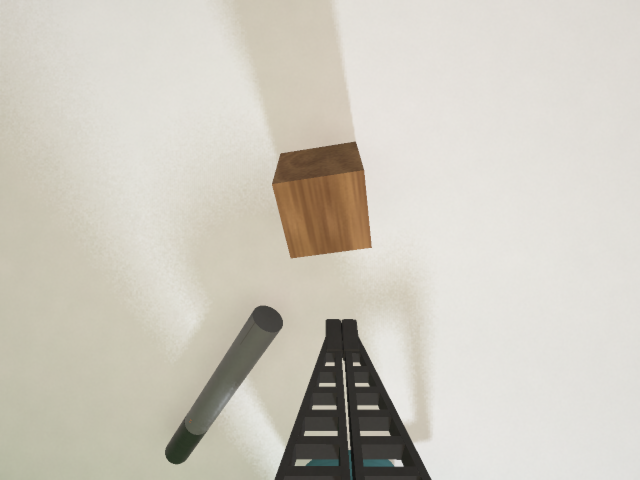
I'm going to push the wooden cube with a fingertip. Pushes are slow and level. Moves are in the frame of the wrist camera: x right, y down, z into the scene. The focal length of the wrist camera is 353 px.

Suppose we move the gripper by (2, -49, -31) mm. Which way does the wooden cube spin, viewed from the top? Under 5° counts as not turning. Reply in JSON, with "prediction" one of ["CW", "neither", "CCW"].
{"prediction": "CCW"}
